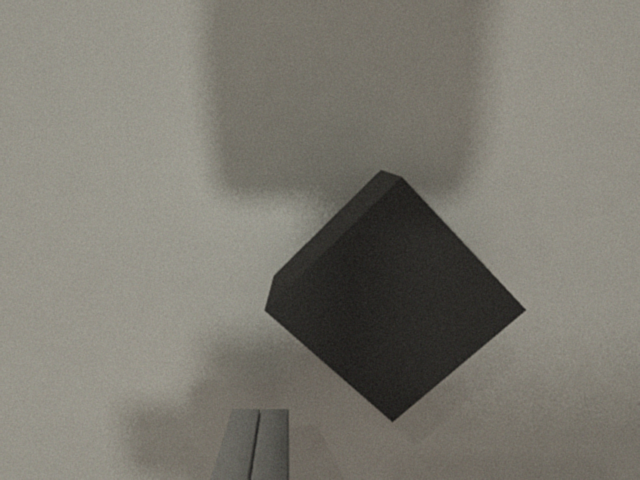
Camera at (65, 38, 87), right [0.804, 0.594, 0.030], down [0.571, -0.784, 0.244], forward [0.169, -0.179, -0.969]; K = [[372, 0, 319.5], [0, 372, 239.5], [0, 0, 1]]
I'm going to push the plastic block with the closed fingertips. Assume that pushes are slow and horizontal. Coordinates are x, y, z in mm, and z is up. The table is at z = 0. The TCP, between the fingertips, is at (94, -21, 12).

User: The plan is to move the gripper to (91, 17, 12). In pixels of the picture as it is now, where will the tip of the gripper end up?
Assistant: (349, 299)

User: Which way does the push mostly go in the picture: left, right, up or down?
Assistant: up

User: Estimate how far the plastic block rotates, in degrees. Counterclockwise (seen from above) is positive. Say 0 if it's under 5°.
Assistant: -16

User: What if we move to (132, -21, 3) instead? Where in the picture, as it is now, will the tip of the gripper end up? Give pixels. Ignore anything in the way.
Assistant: (377, 470)
